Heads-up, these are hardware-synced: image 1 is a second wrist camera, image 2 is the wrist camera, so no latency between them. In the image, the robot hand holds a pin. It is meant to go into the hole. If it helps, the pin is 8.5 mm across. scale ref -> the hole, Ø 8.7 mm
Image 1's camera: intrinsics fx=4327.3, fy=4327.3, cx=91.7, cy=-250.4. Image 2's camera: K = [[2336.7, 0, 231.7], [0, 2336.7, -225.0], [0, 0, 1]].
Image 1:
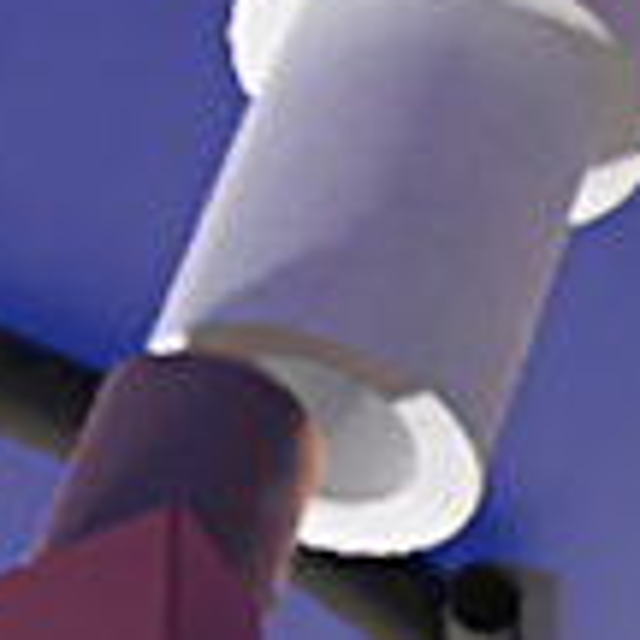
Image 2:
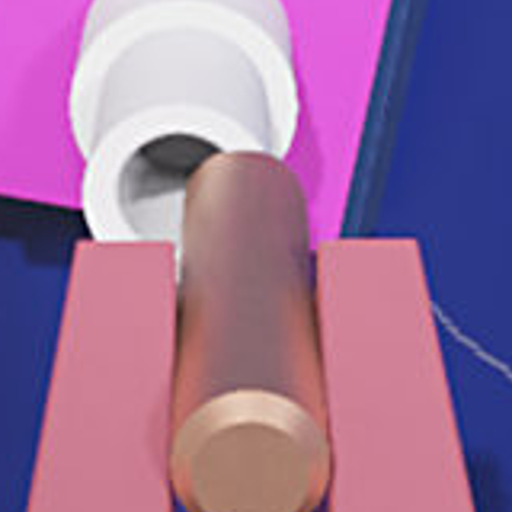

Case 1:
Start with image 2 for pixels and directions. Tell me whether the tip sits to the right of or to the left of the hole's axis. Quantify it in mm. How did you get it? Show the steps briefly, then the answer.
Tip at [244, 201], hole at [179, 194]
Gap along the axis ≈ 2.0 mm
Pushed straight in, it lands at [244, 190]
Its miss has a component of 65.0 px to the right
Scale that way ≈ 14.5 px/mm
Offset = 65.0 / 14.5 = 4.5 mm
Answer: 4.5 mm right

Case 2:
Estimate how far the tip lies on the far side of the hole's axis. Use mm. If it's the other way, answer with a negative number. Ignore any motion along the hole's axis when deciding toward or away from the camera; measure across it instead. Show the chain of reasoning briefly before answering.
Image 2: tip at [244, 201], hole at [179, 194]
Image 1: tip at [224, 401], hole at [305, 438]
Let g be the gap along the axis, d the offset away from image 2's camera, and s the offset to the right in image 2
s ≈ 4.5 mm
In image 2 it looks 0.2 mm out along the axis: 0.37 g + 0.93 d - 0.03 s = 0.2
In image 1 it looks -0.1 mm out along the axis: 0.83 g - 0.36 d - 0.42 s = -0.1
Solving: g = 2.0 mm, d = -0.4 mm
Answer: -0.4

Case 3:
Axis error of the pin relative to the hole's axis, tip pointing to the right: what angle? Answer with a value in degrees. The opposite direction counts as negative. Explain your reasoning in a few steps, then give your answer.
Tip at [244, 201]
30 mm back along its center line: [248, 406]
If it were straight, that would be at [248, 406]
The difference has a component of 0.0 px to the right
At about 17.99 px/mm, that's 0.0 / 17.99 = 0.0 mm
Its tail end leans asin(0.0 / 30) = 0° that way
Answer: 0
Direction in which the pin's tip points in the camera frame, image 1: [0.33, -0.68, 0.65]
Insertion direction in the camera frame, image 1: [0.33, -0.68, 0.65]
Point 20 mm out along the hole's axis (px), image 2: [172, 319]
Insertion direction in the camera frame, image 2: [0.00, -0.20, 0.98]
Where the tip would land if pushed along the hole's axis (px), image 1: [241, 359]
